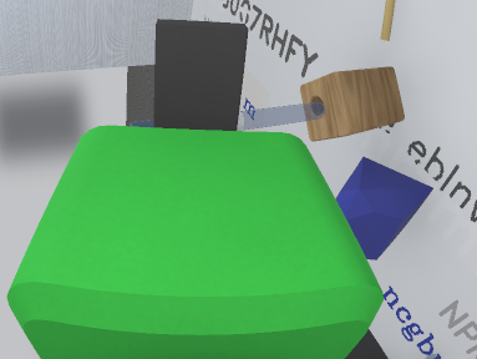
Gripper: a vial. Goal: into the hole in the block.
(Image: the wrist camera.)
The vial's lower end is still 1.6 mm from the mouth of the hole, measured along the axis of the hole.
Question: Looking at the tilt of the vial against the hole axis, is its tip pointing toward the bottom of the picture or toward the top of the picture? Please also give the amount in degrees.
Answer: 1° down
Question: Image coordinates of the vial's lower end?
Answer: (323, 109)
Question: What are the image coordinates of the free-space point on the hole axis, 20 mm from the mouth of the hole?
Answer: (284, 111)
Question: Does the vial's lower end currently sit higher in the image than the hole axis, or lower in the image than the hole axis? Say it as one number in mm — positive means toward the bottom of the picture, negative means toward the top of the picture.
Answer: +2
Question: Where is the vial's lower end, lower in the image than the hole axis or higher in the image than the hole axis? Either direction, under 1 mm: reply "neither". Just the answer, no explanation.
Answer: lower
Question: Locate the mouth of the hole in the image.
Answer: (316, 106)
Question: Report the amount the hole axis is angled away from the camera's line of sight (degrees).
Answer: 50
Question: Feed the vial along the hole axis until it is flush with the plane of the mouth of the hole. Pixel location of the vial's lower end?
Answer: (325, 109)
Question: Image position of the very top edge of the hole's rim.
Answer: (314, 96)
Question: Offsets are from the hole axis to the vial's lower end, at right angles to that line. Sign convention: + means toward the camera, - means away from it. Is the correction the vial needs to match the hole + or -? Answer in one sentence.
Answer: The correction is -.
